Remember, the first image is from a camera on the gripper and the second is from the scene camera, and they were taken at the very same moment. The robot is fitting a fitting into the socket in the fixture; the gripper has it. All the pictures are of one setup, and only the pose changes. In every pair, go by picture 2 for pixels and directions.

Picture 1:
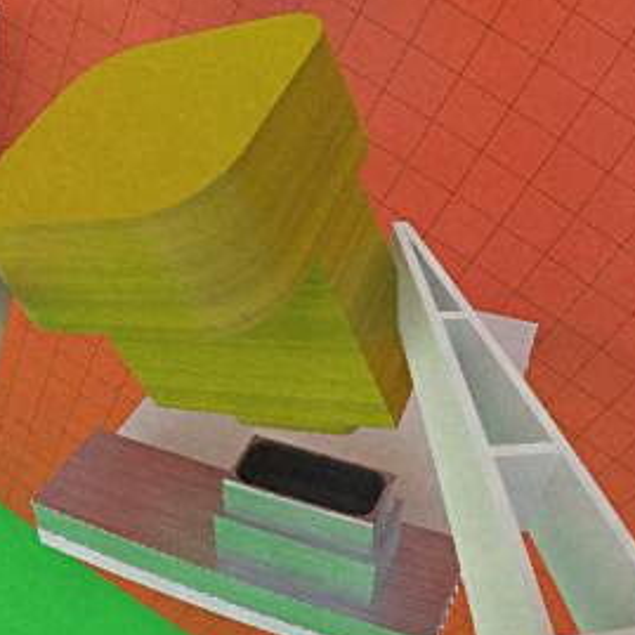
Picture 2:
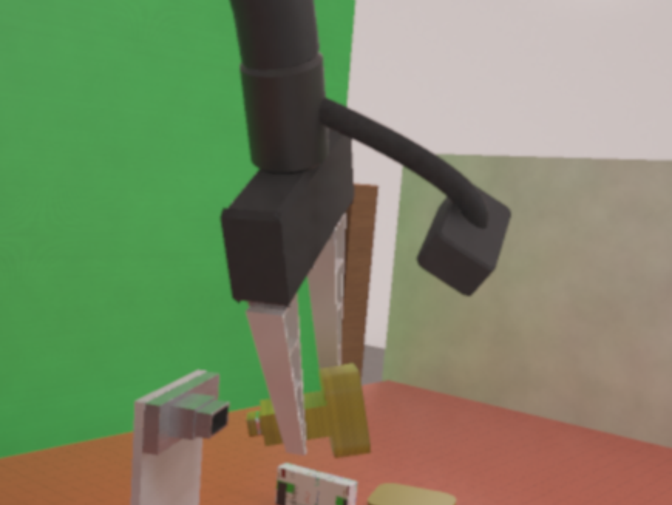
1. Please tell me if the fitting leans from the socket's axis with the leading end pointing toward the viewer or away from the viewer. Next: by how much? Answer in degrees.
toward, 13°
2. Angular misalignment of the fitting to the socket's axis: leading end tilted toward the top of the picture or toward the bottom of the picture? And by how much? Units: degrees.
down, 17°
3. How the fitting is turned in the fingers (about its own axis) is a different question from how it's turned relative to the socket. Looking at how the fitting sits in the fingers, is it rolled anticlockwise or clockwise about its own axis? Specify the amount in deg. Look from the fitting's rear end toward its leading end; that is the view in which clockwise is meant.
clockwise, 29°
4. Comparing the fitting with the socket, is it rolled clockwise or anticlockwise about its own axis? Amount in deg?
clockwise, 2°
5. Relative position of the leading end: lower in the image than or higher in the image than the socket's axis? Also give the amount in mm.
lower, 0.2 mm
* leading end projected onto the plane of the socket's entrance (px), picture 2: [221, 420]
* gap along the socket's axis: 19.4 mm

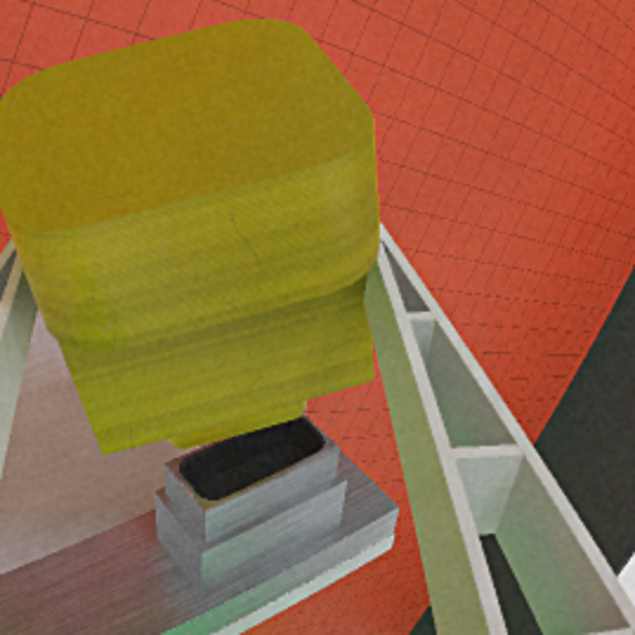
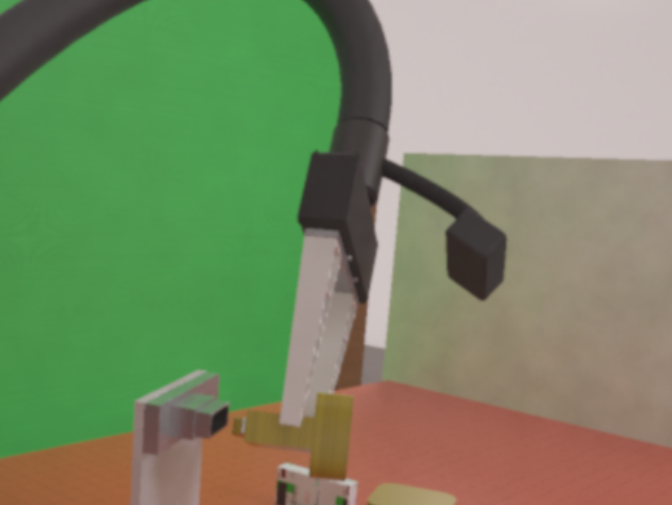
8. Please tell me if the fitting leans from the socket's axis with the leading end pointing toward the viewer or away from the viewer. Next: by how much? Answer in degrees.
toward, 10°
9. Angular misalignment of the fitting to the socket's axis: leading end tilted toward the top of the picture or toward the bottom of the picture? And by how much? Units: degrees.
down, 2°
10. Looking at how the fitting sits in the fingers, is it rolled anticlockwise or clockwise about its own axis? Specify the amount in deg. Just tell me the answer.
anticlockwise, 12°
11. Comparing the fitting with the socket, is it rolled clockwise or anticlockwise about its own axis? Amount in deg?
clockwise, 20°
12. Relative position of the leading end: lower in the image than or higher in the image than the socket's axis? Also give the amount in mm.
lower, 3.3 mm
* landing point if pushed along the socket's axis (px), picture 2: [220, 425]
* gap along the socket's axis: 10.5 mm

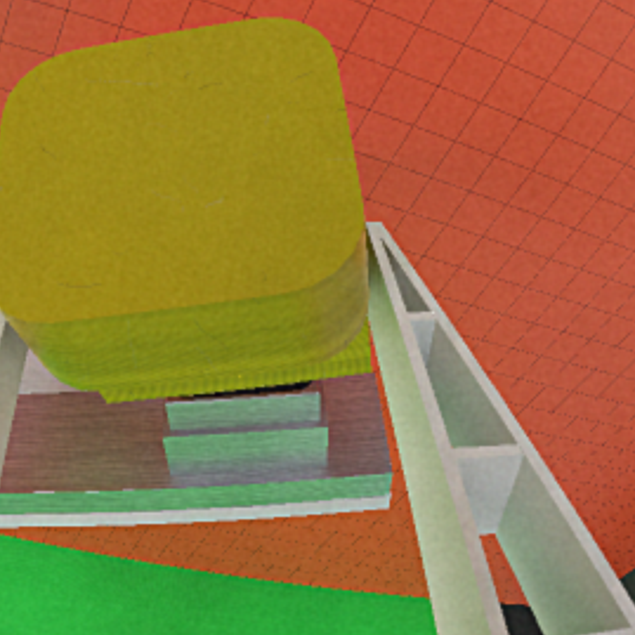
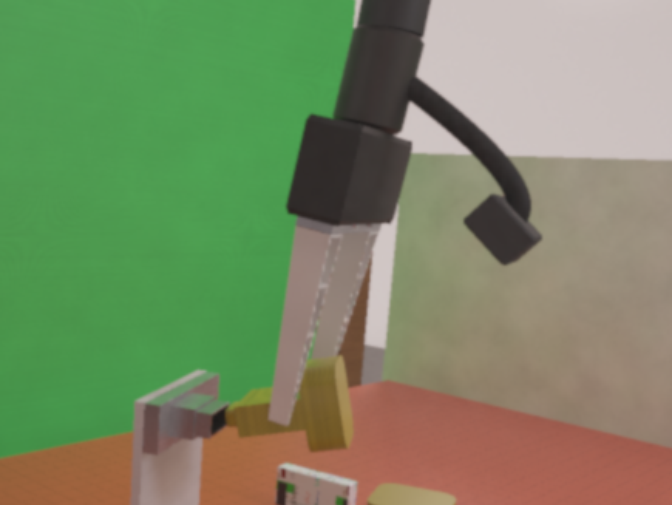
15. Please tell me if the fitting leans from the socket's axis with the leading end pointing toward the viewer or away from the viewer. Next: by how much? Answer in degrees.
toward, 3°
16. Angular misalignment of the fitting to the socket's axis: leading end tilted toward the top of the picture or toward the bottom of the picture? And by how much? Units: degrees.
down, 15°
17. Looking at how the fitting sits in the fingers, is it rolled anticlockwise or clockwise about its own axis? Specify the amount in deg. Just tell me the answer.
anticlockwise, 2°
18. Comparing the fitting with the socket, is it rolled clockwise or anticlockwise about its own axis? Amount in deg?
clockwise, 1°
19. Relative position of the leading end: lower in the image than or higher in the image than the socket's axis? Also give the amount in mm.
higher, 4.9 mm
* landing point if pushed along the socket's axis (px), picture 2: [220, 412]
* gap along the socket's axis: 7.9 mm

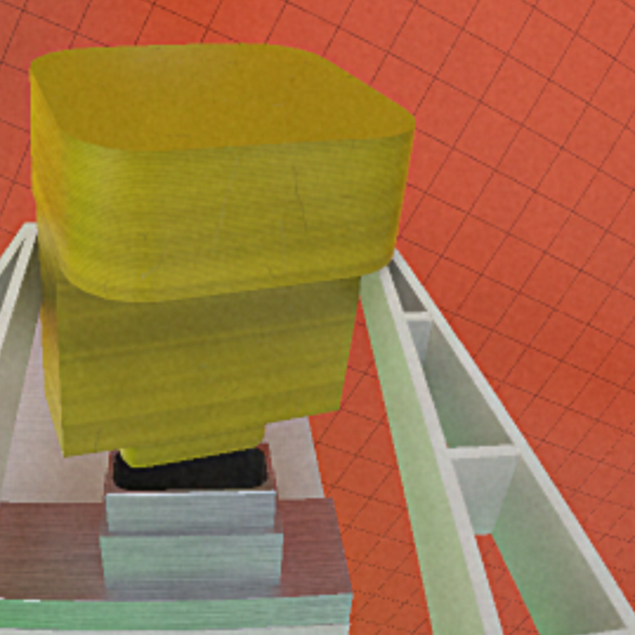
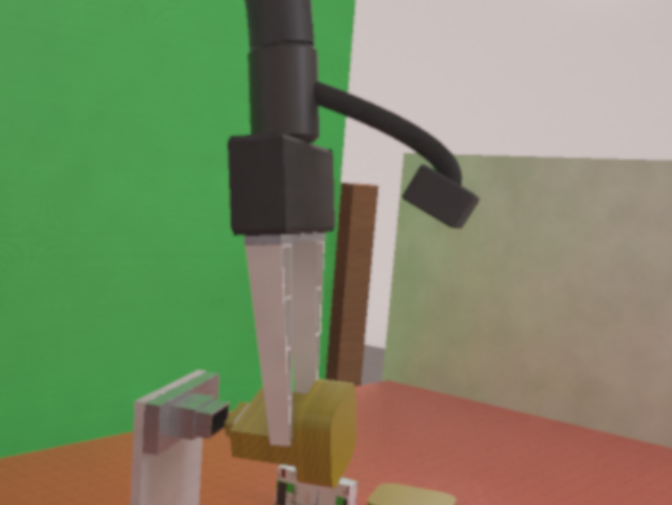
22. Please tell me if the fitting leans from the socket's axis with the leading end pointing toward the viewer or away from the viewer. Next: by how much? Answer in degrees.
away, 4°
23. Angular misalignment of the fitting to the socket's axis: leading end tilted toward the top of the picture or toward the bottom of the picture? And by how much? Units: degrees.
0°
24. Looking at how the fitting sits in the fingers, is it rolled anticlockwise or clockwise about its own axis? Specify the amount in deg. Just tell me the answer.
anticlockwise, 18°
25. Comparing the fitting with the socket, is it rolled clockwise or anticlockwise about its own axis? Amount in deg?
anticlockwise, 17°
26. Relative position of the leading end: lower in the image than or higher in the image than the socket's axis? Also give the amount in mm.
higher, 2.0 mm
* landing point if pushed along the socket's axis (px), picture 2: [220, 417]
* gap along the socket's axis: 9.6 mm

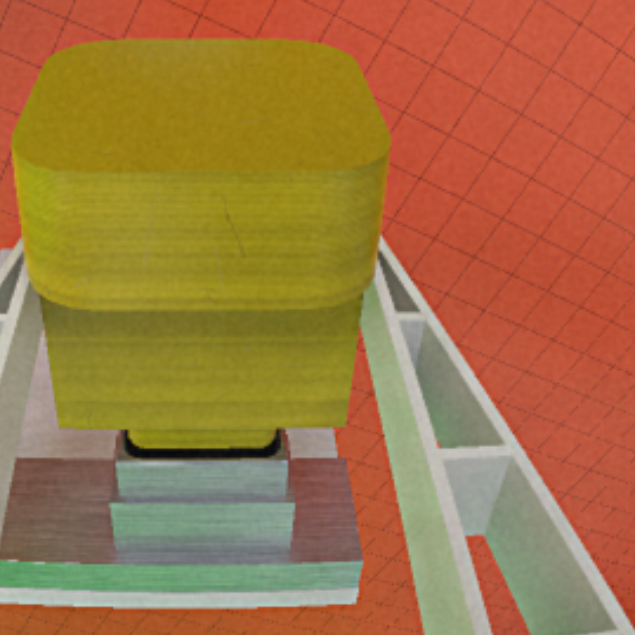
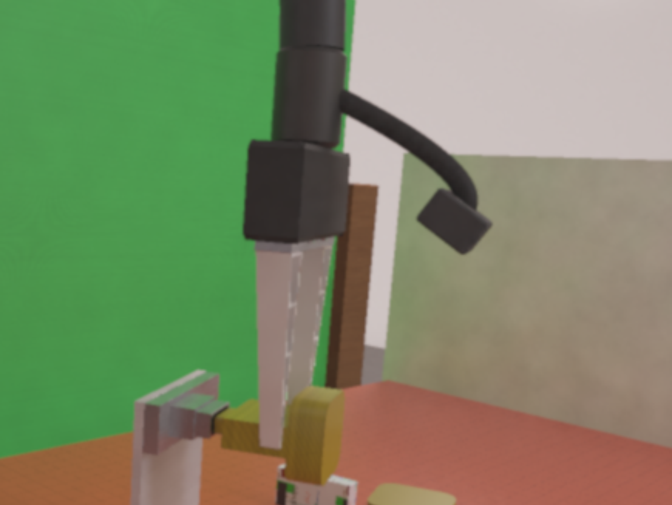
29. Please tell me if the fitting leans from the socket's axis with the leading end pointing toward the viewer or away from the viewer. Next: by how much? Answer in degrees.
0°
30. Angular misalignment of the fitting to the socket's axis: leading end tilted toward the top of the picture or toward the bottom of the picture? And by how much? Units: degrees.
0°
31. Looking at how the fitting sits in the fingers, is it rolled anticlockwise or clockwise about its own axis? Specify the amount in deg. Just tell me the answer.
0°
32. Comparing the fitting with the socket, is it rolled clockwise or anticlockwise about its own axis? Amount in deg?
0°
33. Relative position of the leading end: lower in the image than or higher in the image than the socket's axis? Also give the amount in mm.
0.0 mm
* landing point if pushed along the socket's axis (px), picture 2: [219, 420]
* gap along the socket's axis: 1.6 mm

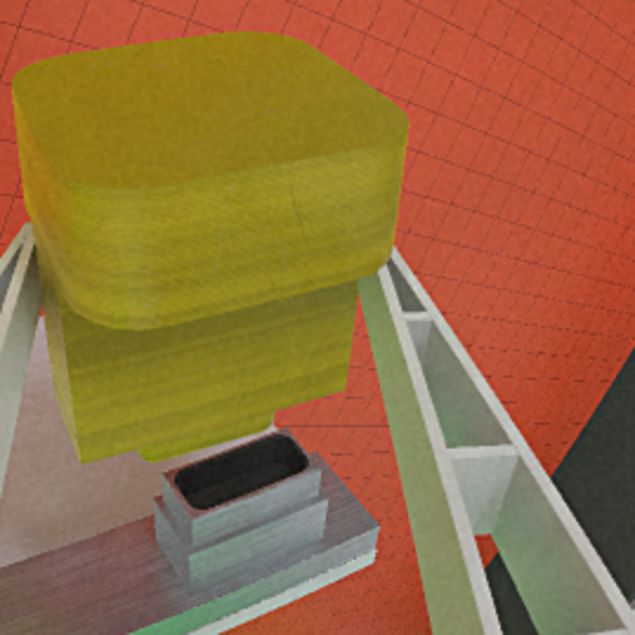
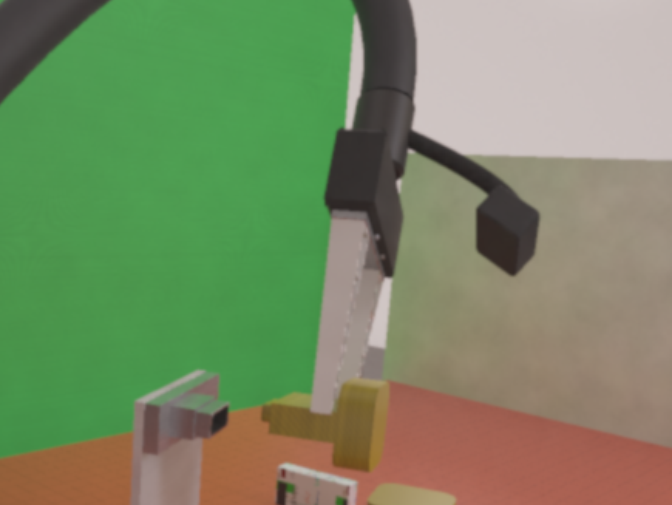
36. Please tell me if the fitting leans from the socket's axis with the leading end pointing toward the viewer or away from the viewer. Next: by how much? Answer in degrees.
0°
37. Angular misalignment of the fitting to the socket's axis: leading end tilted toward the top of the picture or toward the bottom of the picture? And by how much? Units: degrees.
0°
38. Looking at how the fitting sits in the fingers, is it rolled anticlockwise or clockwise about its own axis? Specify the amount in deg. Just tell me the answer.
anticlockwise, 21°
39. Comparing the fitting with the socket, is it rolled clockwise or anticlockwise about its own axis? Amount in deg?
clockwise, 5°
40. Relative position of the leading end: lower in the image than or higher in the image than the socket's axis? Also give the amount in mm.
higher, 11.6 mm
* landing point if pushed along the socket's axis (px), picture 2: [228, 404]
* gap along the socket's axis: 28.9 mm
